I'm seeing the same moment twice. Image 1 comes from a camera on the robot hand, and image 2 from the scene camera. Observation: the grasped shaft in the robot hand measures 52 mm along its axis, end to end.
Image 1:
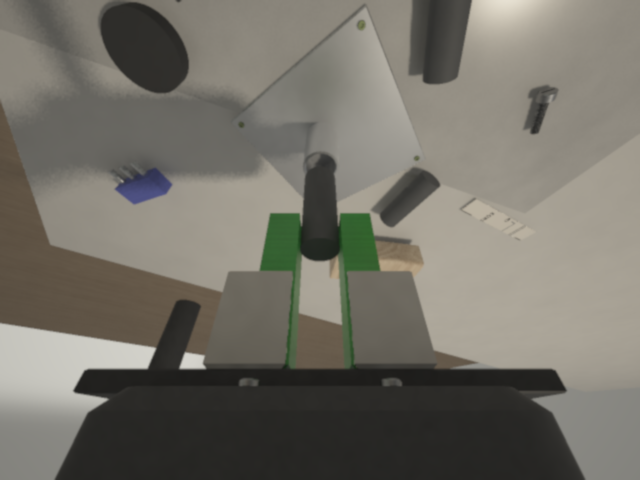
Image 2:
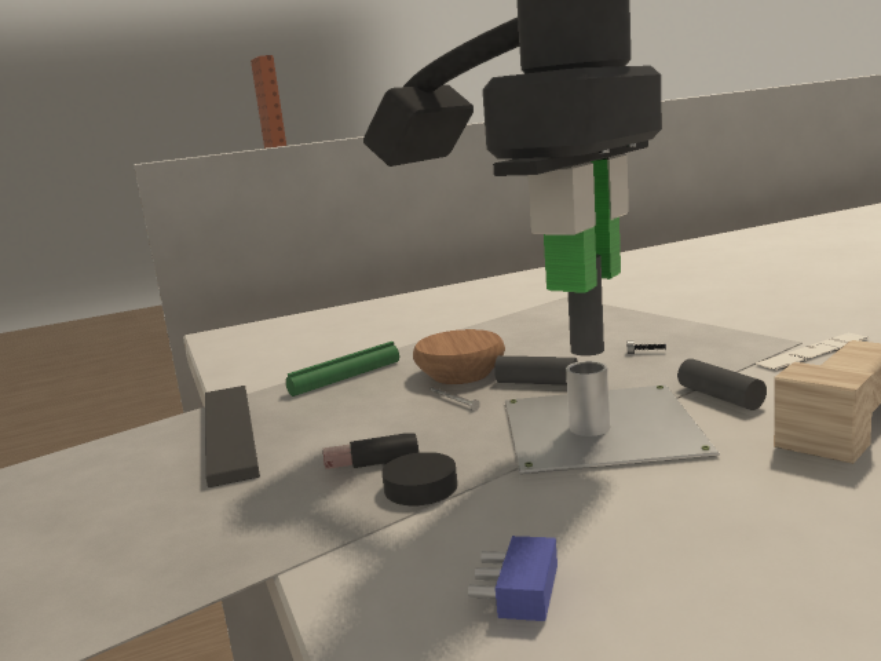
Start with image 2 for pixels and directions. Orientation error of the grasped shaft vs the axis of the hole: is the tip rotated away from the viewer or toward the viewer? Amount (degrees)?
1° toward

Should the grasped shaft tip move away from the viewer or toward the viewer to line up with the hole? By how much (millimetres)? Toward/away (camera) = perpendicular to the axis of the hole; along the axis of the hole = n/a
0.9 mm away
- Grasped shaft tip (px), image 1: [320, 179]
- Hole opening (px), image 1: [320, 168]
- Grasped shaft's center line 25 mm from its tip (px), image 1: [320, 208]
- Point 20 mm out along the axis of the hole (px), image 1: [320, 188]
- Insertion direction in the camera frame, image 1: [0.02, -0.77, 0.63]
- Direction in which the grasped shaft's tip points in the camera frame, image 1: [0.00, -0.78, 0.63]
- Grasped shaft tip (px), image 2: [587, 350]
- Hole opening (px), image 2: [586, 367]
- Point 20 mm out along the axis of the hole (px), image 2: [584, 332]
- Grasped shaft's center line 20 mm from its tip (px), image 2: [585, 315]
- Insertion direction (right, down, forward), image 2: [0.10, 0.96, 0.28]
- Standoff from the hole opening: 9.9 mm
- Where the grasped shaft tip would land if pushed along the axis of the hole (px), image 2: [588, 368]
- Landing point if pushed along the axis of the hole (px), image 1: [320, 169]

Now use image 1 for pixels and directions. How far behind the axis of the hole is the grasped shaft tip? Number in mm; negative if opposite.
1.2

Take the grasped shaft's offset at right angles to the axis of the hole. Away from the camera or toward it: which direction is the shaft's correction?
Toward the camera.
